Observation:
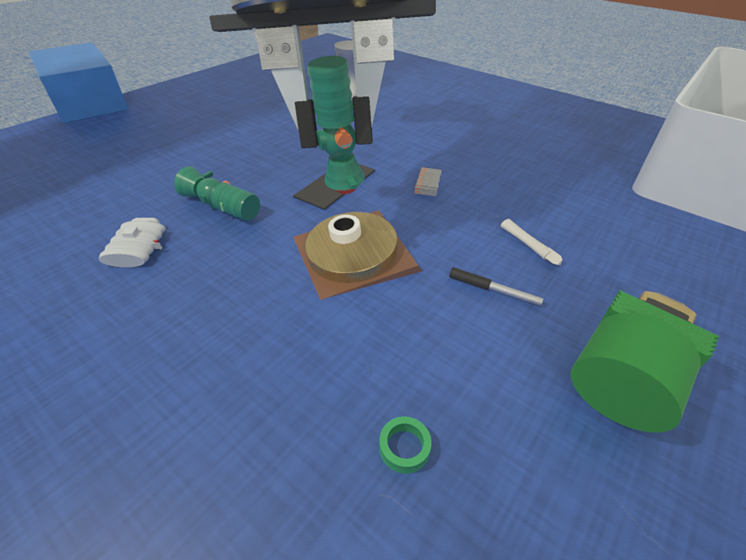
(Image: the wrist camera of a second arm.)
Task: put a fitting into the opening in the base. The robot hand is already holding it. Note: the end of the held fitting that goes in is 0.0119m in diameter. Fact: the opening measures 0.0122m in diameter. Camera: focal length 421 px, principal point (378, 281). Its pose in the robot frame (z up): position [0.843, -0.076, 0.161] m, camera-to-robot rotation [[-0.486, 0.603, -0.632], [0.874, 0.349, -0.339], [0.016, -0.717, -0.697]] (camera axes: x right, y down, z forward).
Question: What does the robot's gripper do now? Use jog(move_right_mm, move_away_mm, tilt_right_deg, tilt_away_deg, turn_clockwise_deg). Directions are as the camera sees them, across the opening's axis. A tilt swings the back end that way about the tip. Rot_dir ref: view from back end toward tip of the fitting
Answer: jog(-4.4, 0.2, 0, 0, 0)
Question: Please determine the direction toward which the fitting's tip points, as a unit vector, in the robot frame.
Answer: [-0.07, 0.06, -1.00]
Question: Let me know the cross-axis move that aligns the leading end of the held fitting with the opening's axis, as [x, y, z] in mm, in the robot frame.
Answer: [2.5, -3.6, -0.4]
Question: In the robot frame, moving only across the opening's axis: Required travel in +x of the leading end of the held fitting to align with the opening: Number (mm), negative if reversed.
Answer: 2.5
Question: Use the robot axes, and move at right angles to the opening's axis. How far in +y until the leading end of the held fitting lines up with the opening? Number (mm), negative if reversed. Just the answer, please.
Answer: -3.6
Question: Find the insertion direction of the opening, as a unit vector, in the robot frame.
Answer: [-0.08, 0.06, -1.00]
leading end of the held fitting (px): (346, 188)
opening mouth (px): (343, 224)
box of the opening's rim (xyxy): [333, 217, 354, 230]
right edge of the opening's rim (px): (353, 222)
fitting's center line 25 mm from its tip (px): (339, 147)
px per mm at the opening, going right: 1.7
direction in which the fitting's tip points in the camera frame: [0.07, 0.69, 0.72]
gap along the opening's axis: 24.7 mm
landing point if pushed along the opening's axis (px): (351, 223)
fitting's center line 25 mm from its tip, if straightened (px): (339, 147)
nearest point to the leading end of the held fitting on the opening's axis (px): (338, 189)
